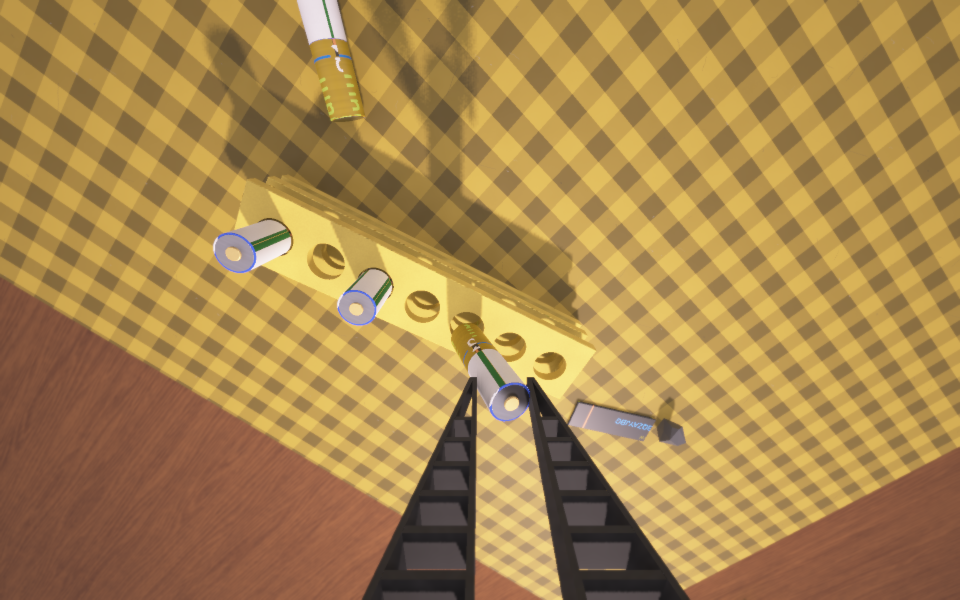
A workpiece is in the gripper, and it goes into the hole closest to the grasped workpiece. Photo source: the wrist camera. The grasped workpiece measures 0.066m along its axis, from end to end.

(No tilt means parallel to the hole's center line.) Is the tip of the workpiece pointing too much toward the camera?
No
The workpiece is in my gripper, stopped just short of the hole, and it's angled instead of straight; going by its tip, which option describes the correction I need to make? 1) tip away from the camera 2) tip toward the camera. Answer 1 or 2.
2
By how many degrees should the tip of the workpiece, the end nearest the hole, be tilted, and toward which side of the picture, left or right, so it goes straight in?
18.0° to the right
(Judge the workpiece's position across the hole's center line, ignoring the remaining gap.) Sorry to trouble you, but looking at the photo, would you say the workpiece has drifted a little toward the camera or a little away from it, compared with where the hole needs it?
away
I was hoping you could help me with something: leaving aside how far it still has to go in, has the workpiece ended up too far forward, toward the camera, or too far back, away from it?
back
